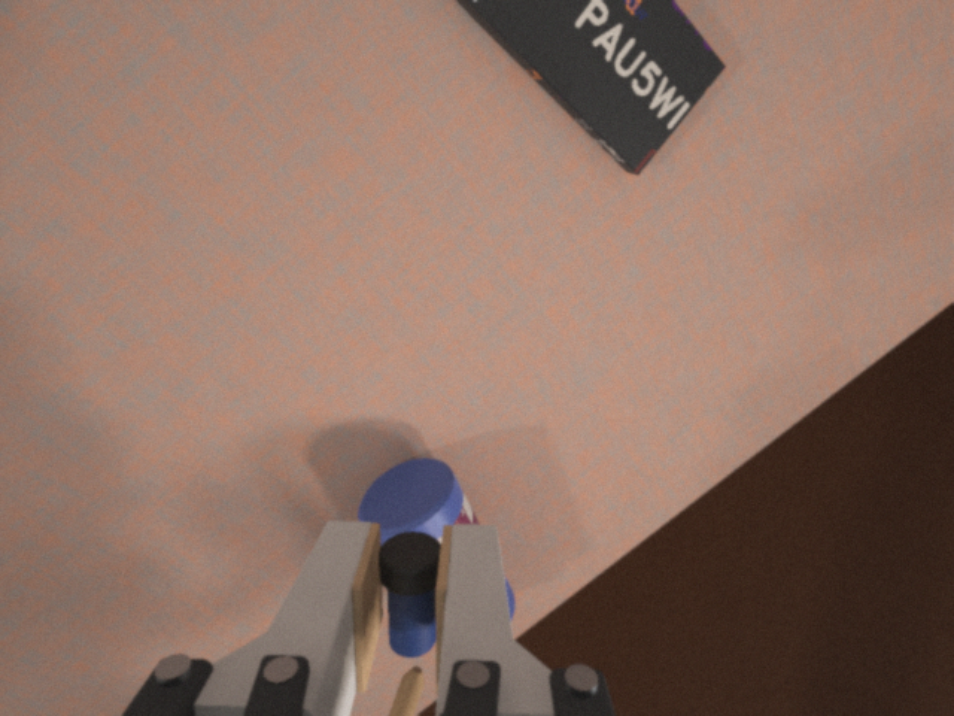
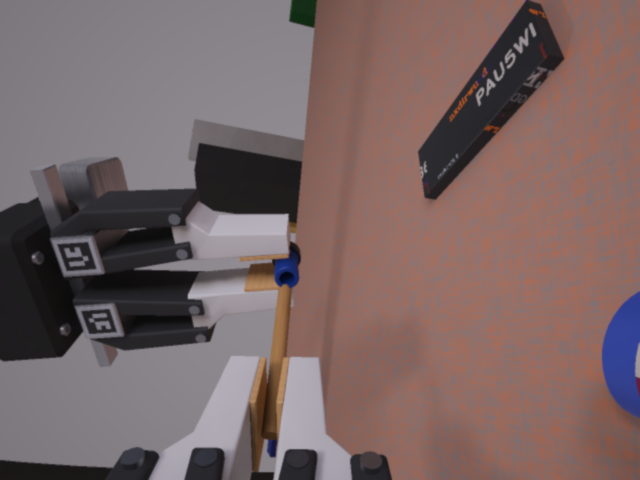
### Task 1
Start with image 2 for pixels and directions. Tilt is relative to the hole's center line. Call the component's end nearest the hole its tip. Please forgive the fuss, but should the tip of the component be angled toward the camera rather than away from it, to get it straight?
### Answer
No

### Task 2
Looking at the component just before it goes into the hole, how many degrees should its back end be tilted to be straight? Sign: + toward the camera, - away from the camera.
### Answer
+17.2°

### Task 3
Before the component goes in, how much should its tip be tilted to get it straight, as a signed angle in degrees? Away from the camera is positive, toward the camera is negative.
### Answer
+17.2°

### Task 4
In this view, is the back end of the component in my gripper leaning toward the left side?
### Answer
Yes

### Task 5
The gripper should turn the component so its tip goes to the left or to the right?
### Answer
So the tip goes to the left.

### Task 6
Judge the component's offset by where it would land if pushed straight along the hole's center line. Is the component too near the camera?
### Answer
Yes
